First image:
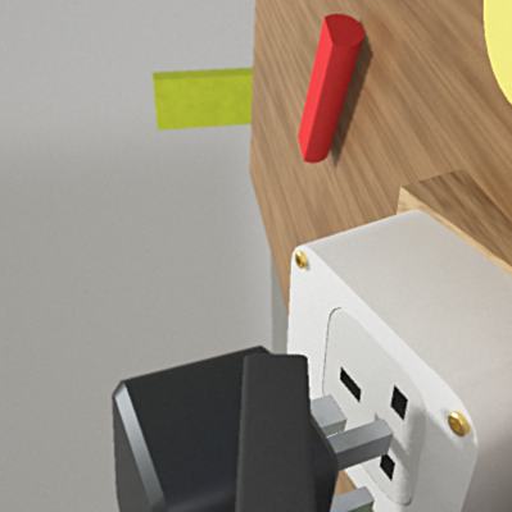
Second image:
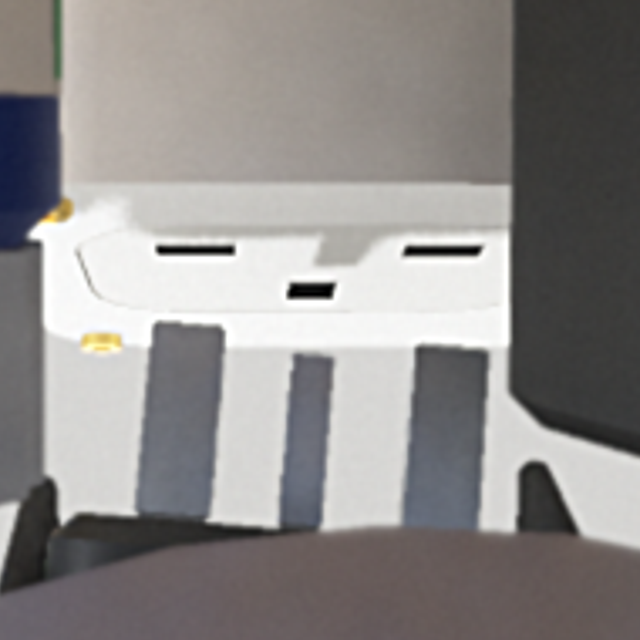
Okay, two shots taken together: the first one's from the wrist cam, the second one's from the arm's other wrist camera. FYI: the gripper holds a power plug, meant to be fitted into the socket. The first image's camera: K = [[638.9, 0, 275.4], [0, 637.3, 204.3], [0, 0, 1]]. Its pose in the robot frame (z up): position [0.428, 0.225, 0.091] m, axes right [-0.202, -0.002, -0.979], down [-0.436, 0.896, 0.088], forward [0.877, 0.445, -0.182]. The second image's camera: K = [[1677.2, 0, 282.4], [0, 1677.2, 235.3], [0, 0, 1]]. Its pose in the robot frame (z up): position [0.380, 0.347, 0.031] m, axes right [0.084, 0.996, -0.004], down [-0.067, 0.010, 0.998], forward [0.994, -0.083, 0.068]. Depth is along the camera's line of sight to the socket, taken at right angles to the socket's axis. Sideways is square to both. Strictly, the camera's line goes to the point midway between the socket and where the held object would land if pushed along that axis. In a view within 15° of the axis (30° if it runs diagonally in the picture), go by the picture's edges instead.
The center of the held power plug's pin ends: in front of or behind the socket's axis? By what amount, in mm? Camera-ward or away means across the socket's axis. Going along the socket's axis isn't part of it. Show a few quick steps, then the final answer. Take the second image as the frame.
The second image: tip at [315, 346], socket at [314, 274]
The first image: tip at [355, 436], socket at [368, 405]
Let g be the gap along the axis, d the offset away from the second image's camera, and s the offset to the right in the second image
s ≈ 0.0 mm
In the second image it looks 6.5 mm out along the axis: 0.98 g + 0.22 d = 6.5
In the first image it looks 4.7 mm across the axis (down is positive): -0.82 d + 0.57 s = 4.7
Solving: g = 7.9 mm, d = -5.7 mm
Answer: 5.7 mm in front

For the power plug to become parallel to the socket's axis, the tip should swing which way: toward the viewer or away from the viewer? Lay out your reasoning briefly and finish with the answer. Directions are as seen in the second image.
If it were straight, the power plug would be seen about 80° from end-on
It's seen about 84° from end-on
Its rear end leans 84 - 80 = 4° away from the viewer, so its tip points toward the viewer
Answer: Away

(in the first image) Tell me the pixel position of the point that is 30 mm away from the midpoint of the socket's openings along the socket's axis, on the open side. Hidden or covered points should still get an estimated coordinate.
[258, 457]

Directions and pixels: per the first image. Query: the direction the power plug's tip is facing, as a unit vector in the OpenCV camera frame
[0.90, -0.14, 0.41]

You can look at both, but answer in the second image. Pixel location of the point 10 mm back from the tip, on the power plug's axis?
[306, 457]

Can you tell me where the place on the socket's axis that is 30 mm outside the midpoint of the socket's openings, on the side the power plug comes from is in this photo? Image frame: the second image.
[317, 599]

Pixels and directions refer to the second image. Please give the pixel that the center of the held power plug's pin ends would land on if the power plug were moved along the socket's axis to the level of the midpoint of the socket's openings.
[314, 260]

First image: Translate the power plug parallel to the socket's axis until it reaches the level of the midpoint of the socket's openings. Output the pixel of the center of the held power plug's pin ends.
[382, 422]
